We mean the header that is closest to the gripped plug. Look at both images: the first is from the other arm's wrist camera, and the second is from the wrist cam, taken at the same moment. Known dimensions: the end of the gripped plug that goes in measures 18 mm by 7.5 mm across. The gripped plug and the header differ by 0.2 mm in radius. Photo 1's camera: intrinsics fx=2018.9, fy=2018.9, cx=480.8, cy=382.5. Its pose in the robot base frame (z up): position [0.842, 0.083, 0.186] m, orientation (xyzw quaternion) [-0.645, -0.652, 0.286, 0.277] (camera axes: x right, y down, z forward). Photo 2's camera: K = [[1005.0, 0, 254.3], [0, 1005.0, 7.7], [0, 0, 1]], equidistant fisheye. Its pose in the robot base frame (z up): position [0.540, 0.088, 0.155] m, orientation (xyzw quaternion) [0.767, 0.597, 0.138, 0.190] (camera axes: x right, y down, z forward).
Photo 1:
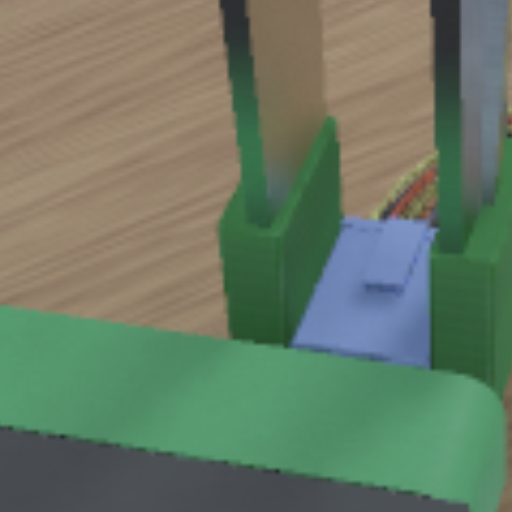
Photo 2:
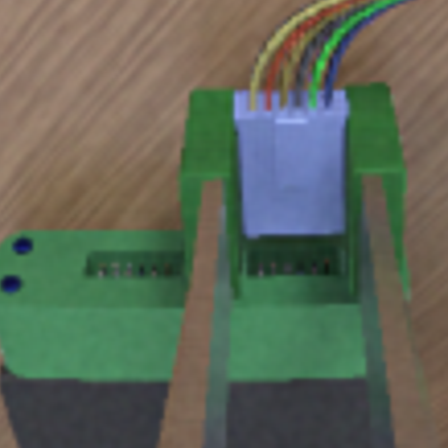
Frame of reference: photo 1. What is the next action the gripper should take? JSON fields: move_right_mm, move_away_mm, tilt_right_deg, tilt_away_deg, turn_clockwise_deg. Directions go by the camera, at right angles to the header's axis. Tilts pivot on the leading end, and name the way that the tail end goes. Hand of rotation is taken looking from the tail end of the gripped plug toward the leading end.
{"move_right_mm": -0.1, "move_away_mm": 0.2, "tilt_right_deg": 0, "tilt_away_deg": 0, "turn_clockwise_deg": 0}
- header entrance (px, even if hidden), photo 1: (338, 427)
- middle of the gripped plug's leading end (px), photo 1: (360, 373)
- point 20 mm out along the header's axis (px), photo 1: (380, 322)
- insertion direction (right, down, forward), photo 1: [-0.22, 0.67, -0.71]
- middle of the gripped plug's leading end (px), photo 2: (293, 222)
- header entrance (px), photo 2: (293, 261)
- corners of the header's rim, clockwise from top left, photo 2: (245, 249), (341, 246), (344, 274), (244, 277)
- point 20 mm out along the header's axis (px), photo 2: (291, 177)
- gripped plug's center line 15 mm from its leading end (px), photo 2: (291, 155)
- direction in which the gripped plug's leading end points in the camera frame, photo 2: [0.04, 0.89, 0.46]
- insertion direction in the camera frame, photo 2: [0.04, 0.89, 0.46]
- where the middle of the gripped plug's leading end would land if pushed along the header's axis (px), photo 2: (294, 262)
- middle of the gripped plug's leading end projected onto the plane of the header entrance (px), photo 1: (339, 426)

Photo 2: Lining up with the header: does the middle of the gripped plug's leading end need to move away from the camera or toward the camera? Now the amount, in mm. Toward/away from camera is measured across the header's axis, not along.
0.2 mm away

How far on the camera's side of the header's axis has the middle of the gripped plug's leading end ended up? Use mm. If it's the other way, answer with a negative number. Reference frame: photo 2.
0.2
